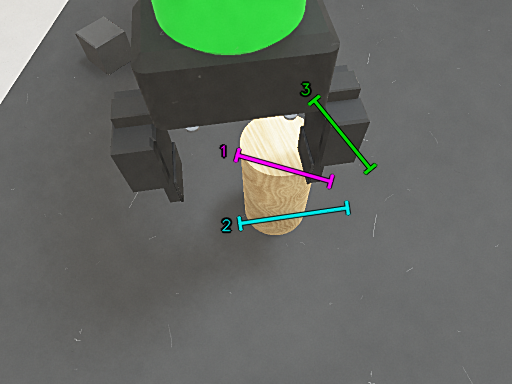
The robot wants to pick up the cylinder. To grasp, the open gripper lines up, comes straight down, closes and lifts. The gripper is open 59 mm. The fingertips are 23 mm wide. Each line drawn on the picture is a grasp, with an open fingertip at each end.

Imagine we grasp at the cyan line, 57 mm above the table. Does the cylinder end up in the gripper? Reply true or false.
false
